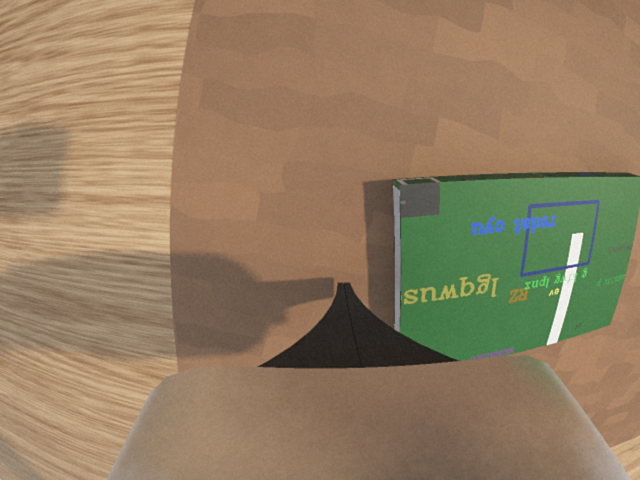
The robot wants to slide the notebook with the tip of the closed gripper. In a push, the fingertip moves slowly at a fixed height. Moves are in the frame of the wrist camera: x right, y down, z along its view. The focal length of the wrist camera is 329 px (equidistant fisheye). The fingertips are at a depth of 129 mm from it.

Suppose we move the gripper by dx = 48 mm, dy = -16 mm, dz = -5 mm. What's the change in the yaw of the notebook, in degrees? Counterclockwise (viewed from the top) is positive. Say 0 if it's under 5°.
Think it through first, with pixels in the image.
The push goes from (343, 291) to (463, 252).
In the image, it goes mostly right.
The center of mass is at (535, 269).
The push's line passes above the center of mass.
Pushing right, above the center of mass, turns it clockwise.
Answer: -8
